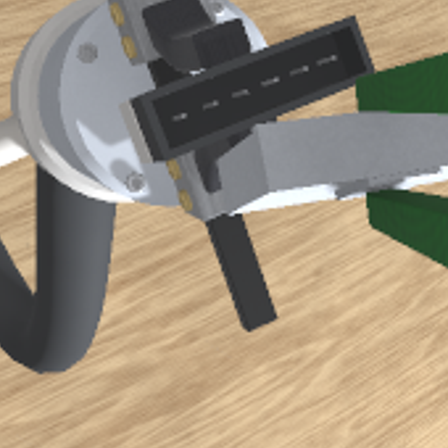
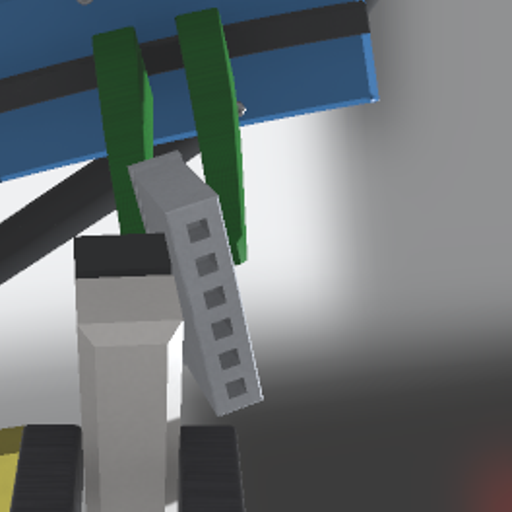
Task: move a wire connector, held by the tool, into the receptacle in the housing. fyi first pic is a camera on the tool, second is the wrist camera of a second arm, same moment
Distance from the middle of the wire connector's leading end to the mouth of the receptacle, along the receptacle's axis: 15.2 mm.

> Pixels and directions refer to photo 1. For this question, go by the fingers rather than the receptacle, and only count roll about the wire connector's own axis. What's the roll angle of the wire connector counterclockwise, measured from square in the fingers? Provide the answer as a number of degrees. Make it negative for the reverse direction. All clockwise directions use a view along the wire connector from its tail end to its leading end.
0
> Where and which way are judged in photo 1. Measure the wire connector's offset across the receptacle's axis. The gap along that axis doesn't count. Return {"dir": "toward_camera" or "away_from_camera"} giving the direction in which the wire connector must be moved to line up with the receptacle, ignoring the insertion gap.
{"dir": "toward_camera"}
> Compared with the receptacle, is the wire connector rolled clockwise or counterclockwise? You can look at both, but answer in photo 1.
clockwise
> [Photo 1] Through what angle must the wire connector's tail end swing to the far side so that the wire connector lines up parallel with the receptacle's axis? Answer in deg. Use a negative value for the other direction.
-2
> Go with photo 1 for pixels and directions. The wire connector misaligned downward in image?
Yes
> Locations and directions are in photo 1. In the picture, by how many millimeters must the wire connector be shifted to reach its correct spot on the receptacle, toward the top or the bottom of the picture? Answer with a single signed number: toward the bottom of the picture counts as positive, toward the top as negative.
-16 mm
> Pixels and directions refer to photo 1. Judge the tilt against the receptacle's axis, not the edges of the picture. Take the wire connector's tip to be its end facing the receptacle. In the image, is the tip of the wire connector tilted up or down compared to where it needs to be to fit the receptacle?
down
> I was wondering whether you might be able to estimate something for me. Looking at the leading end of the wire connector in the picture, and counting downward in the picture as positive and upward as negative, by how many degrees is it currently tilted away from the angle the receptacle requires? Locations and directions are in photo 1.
+11°
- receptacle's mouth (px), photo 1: (264, 84)
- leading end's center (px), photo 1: (336, 171)
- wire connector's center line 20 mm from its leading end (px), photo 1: (394, 142)
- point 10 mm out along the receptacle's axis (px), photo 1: (283, 79)
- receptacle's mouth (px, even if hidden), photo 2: (121, 366)
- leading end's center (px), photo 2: (218, 313)
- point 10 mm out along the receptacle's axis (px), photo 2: (117, 329)
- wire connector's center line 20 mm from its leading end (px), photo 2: (182, 264)
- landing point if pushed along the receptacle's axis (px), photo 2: (233, 367)
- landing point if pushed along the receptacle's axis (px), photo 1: (302, 171)
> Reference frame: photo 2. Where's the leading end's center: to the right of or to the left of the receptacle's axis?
right
